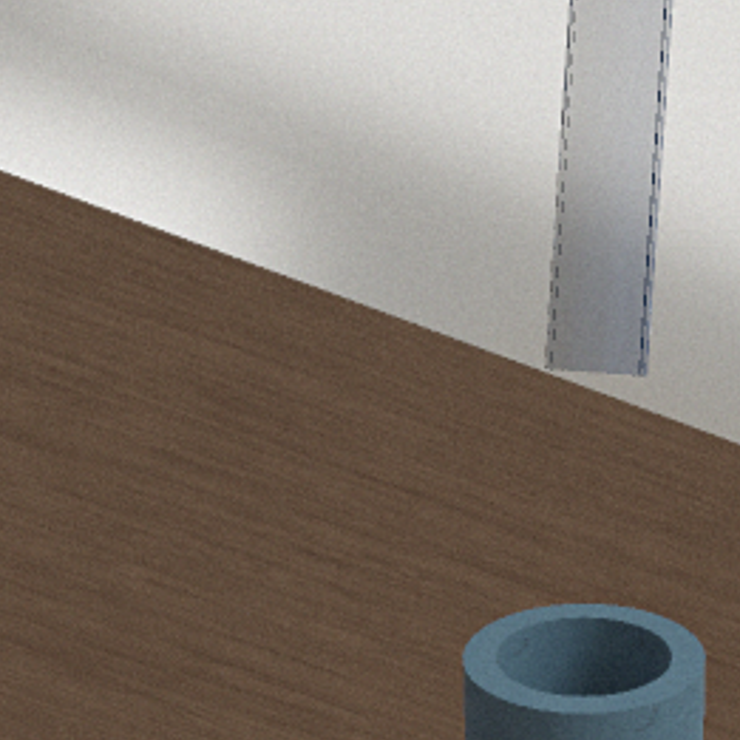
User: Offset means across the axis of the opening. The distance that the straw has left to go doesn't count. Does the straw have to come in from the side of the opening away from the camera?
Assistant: Yes
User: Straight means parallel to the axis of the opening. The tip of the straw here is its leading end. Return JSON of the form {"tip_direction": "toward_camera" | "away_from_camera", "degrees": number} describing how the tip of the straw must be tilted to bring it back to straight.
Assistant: {"tip_direction": "away_from_camera", "degrees": 17}
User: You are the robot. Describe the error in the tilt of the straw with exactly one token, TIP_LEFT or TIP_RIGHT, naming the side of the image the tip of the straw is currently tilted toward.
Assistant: TIP_LEFT
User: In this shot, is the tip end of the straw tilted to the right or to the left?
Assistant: It's tilted to the left.
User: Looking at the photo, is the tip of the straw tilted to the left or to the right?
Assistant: To the left.
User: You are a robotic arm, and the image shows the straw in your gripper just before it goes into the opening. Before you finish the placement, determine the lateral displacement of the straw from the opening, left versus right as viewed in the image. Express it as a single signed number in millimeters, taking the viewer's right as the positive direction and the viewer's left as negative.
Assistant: +0.8 mm
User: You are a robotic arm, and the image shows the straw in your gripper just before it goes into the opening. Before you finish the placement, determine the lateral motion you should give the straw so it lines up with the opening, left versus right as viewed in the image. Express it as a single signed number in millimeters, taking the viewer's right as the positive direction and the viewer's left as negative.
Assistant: -0.8 mm
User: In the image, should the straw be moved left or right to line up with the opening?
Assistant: Left
